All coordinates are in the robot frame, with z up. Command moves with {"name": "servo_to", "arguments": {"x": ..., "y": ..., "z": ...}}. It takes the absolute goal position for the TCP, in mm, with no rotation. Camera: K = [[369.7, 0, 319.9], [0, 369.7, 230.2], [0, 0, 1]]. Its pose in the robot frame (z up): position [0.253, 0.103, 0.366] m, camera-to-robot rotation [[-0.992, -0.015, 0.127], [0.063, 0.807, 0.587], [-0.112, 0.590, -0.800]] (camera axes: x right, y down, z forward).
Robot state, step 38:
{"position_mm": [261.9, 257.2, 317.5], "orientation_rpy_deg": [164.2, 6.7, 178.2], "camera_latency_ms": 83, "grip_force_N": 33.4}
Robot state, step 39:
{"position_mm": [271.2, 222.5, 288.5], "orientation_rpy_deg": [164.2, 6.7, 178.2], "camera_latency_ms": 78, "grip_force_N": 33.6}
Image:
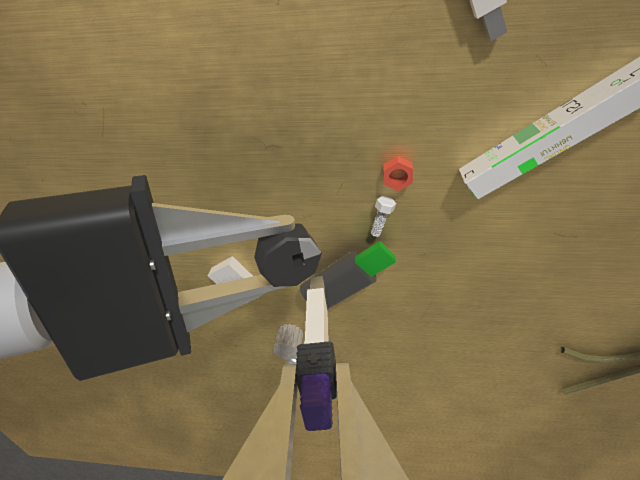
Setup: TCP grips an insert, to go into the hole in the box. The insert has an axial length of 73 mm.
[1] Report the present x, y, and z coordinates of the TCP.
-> [271.2, 222.5, 288.5]

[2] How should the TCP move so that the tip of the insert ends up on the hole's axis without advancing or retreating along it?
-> {"name": "servo_to", "arguments": {"x": 273.7, "y": 224.2, "z": 289.8}}

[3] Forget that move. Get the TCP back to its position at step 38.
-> {"name": "servo_to", "arguments": {"x": 261.9, "y": 257.2, "z": 317.5}}

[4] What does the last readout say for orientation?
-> [164.2, 6.7, 178.2]
